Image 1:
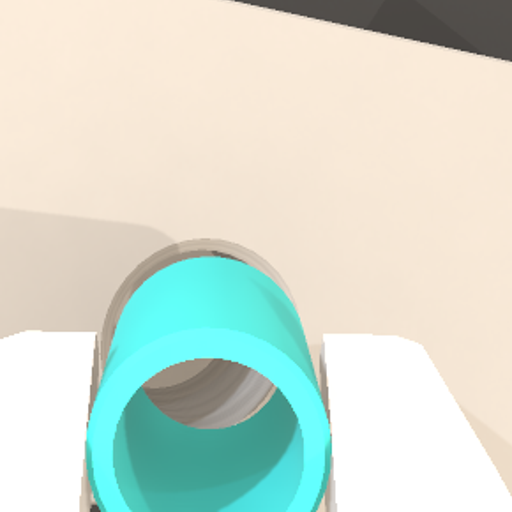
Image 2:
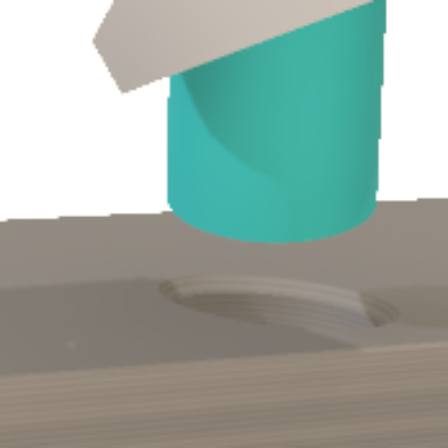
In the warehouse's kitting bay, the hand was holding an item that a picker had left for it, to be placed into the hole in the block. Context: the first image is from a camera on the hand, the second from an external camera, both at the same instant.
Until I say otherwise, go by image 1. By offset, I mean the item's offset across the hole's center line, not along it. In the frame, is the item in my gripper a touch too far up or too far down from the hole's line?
up

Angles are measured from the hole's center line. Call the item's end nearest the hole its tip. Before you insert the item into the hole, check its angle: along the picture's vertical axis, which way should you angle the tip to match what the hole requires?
Down

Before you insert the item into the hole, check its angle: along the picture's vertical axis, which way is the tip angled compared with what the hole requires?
Up

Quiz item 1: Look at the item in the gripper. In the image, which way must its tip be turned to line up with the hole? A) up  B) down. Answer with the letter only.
B

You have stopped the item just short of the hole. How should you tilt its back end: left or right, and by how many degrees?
Right, 14.5°

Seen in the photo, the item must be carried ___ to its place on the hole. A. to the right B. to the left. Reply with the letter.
A

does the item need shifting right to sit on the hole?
yes
